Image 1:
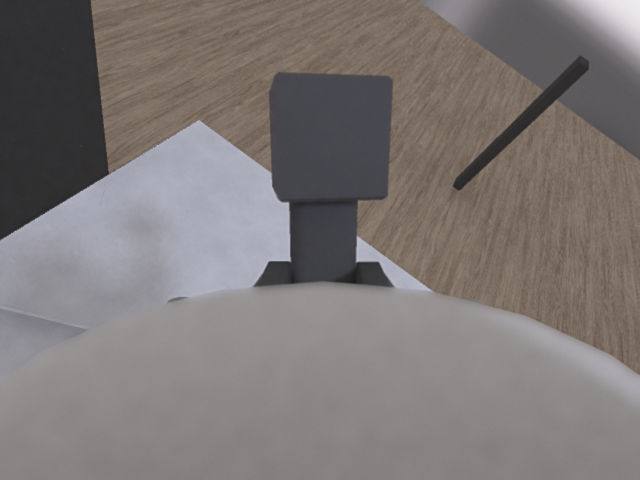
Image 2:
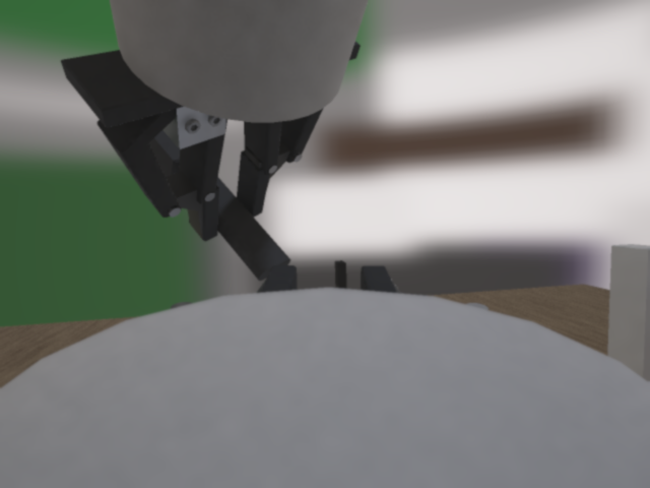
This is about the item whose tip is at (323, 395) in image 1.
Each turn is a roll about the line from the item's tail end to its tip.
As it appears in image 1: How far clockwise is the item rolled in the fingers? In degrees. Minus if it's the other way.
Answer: -11
